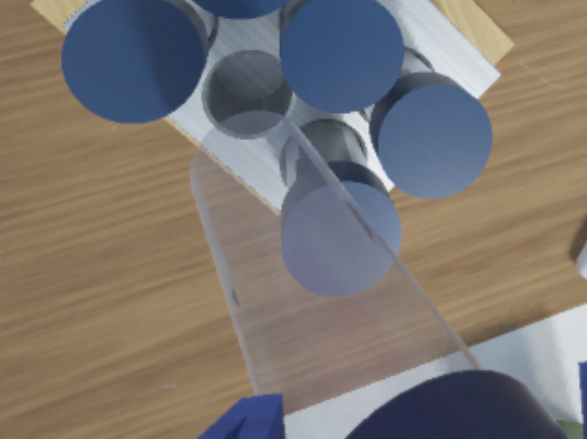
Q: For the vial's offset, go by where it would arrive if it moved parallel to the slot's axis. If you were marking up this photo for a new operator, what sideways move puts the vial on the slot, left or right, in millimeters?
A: Left, 2.0 mm

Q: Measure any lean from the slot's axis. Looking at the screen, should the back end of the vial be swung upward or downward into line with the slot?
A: upward

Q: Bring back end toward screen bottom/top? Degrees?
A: Toward screen top, 5°

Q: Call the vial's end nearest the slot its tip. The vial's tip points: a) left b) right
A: a

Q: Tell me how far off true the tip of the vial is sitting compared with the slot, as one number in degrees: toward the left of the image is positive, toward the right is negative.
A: 13°

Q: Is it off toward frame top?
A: Yes
